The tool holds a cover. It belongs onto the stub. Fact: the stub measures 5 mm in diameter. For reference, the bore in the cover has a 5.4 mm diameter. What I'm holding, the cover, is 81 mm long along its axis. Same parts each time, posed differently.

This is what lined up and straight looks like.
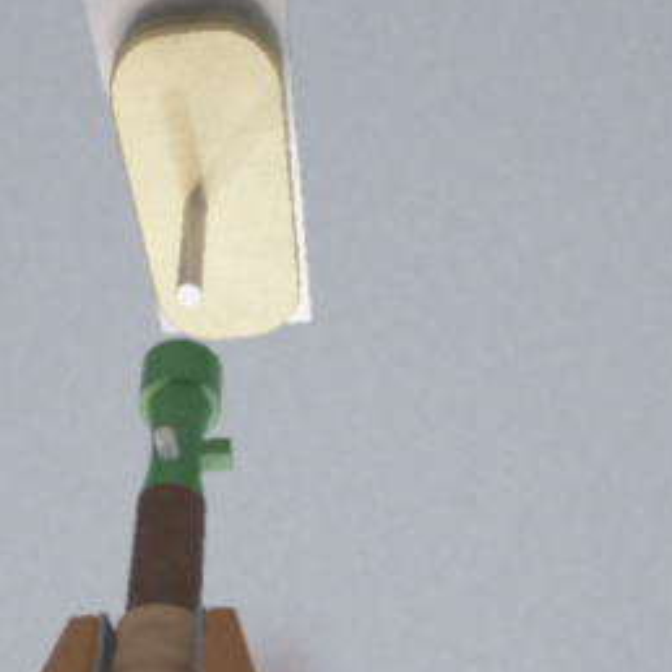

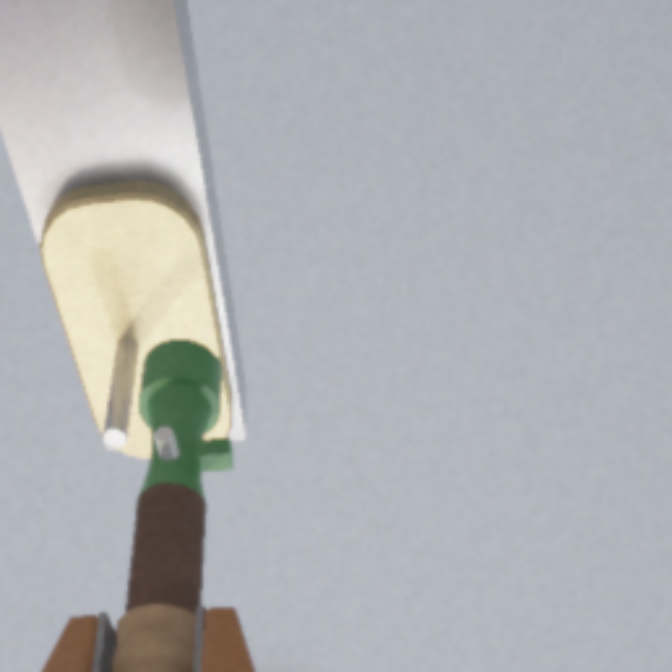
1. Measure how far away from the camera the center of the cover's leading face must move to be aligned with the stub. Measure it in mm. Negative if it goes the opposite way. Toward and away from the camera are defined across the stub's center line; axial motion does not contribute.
24
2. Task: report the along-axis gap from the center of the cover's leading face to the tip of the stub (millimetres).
7 mm

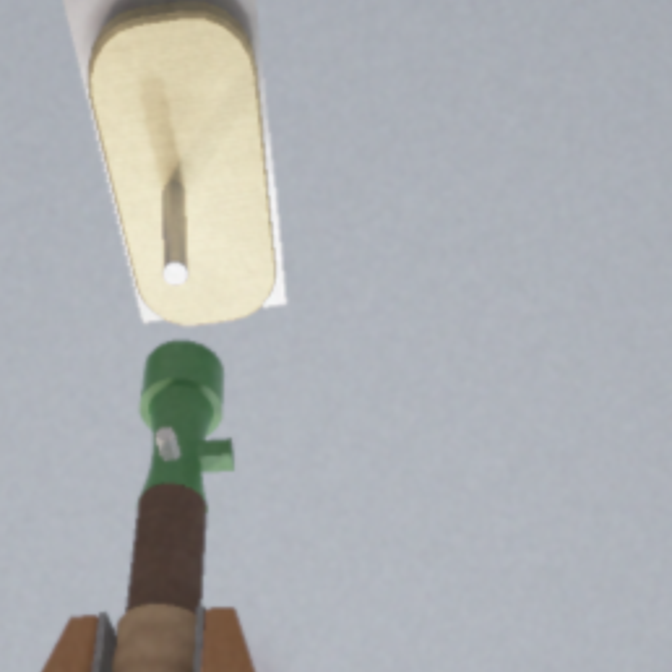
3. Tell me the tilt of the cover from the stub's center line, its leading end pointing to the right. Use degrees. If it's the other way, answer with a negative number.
4
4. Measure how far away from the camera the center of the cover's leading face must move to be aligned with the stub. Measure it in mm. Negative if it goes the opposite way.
0
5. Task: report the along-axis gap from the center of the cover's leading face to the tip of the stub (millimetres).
29 mm

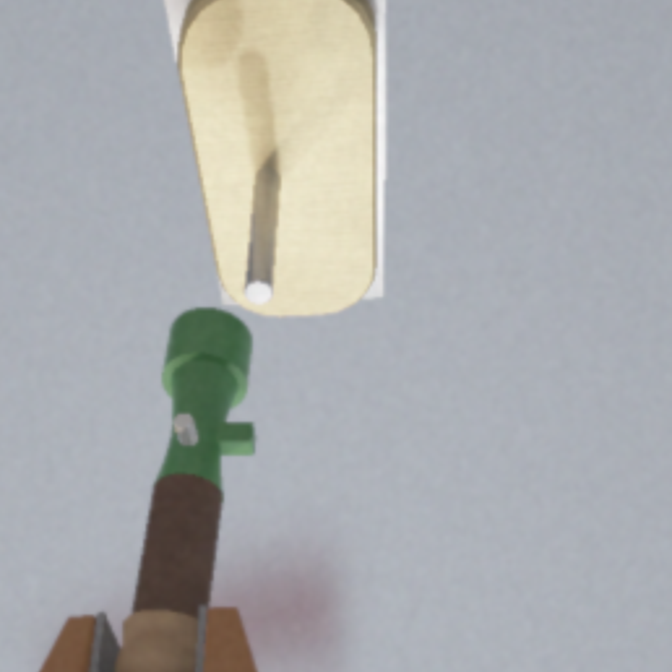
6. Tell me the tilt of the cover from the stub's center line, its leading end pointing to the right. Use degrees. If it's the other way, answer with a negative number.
2
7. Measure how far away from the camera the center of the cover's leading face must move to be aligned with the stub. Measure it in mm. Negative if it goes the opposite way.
-2
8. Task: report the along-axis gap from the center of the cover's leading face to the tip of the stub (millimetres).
9 mm

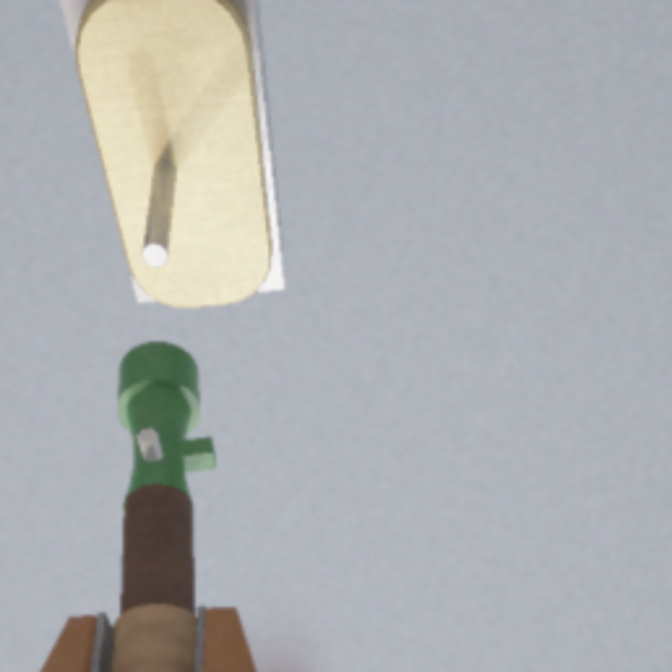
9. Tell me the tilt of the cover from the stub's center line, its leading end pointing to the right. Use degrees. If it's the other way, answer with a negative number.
-4
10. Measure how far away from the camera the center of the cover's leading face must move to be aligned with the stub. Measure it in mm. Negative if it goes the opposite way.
-4
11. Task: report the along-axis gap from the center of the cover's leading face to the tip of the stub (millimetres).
27 mm
